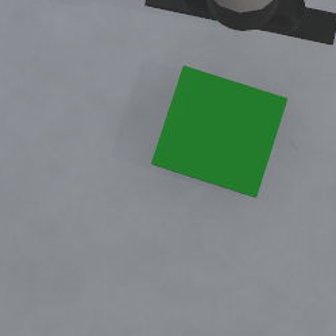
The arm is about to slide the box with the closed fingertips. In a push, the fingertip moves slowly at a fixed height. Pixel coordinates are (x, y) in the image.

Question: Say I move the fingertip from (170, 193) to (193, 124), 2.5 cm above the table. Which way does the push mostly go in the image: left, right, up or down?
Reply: up

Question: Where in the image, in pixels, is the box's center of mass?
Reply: (220, 132)

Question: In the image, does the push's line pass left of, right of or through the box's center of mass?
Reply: Left of it

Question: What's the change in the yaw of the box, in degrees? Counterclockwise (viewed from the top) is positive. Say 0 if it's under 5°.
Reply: -20
